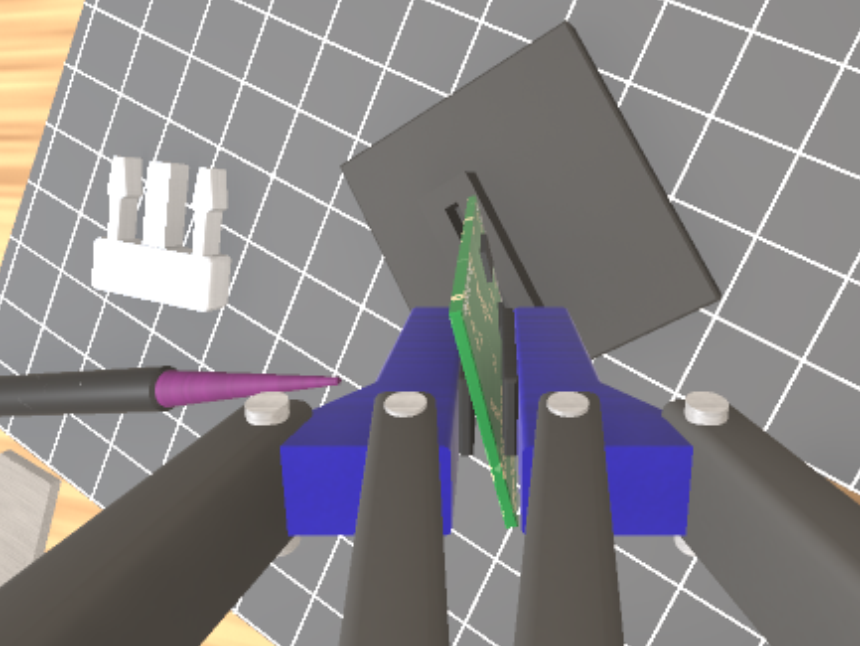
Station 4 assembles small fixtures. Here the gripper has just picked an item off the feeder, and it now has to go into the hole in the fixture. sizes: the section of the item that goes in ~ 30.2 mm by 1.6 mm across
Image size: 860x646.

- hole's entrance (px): (484, 271)
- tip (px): (489, 266)
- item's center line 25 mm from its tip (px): (488, 315)
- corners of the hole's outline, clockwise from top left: (444, 209), (456, 201), (525, 336), (512, 343)
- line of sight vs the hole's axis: 20.7 degrees
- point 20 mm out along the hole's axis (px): (447, 283)
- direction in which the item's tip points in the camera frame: [0.00, -0.26, 0.97]
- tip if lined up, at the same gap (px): (476, 274)
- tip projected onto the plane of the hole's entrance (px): (496, 264)
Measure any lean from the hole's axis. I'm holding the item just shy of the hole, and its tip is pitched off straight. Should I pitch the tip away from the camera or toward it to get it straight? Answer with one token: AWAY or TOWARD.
TOWARD
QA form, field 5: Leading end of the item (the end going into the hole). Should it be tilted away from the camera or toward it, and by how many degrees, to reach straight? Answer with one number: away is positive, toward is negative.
-13.8°
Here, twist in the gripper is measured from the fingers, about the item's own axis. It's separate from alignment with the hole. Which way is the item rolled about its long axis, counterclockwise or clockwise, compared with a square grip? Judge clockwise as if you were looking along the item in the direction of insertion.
counterclockwise
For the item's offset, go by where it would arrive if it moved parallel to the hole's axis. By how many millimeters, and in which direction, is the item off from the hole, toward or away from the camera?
3 mm toward the camera
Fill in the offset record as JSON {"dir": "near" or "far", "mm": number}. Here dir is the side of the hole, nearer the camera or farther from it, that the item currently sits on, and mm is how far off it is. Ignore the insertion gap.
{"dir": "near", "mm": 3}
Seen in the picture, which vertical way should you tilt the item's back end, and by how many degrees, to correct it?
Up, 18.3°
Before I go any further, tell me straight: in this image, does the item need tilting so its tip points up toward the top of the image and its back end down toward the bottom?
No
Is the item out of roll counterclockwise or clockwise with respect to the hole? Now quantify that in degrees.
17.8 degrees clockwise
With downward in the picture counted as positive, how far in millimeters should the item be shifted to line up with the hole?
+1 mm
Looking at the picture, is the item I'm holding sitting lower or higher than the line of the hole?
higher
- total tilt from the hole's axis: 22.8 degrees
